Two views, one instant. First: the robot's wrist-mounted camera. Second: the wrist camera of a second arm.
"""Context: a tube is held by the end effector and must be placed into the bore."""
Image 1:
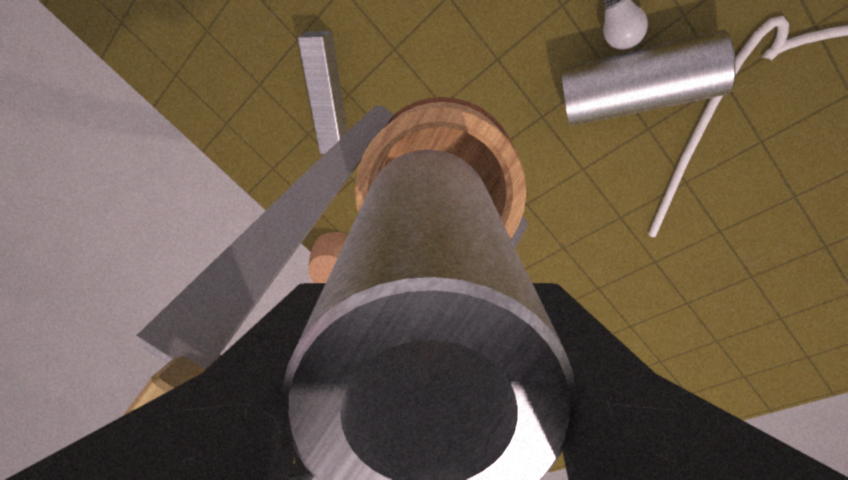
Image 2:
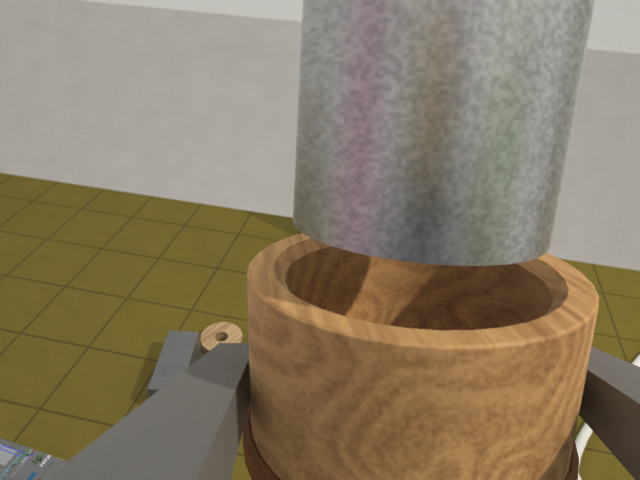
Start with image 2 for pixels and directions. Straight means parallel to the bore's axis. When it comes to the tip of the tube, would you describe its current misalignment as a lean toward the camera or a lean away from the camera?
Toward
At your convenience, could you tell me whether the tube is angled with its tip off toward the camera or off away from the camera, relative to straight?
Toward
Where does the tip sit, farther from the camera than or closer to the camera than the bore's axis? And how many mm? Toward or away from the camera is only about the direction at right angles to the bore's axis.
closer, 4.7 mm
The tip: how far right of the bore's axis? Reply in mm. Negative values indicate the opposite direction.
-0.1
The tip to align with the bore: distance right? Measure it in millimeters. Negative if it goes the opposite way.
0.1
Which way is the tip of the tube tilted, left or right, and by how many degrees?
Left, 2 degrees
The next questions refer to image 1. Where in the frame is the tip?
[427, 211]
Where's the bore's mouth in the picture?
[439, 196]
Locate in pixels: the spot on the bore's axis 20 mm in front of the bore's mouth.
[438, 212]
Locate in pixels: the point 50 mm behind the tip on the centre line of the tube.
[428, 273]
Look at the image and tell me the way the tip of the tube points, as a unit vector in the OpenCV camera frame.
[0.00, -0.34, 0.94]
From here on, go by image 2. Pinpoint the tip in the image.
[416, 226]
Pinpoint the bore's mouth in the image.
[414, 266]
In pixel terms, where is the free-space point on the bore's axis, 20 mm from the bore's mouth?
[423, 149]
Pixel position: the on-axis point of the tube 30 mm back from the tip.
[439, 24]
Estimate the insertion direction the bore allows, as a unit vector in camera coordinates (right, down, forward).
[-0.02, 0.96, 0.29]
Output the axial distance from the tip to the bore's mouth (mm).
8.4 mm
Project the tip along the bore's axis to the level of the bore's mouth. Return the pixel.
[413, 276]
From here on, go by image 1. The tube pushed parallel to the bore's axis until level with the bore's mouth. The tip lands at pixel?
[429, 204]
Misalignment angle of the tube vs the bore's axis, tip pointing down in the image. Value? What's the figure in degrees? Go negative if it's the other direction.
0
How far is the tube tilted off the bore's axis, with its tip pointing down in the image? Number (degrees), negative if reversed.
0
